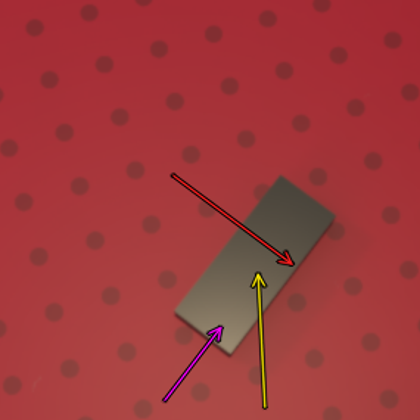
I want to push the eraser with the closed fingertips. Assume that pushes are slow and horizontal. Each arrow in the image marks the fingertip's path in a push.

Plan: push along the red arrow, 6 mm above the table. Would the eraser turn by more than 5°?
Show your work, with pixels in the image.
The push goes from (173, 175) to (291, 263).
In the image, it goes mostly right.
The center of mass is at (255, 266).
The push's line passes above the center of mass.
Pushing right, above the center of mass, turns it clockwise.
Answer: Yes.
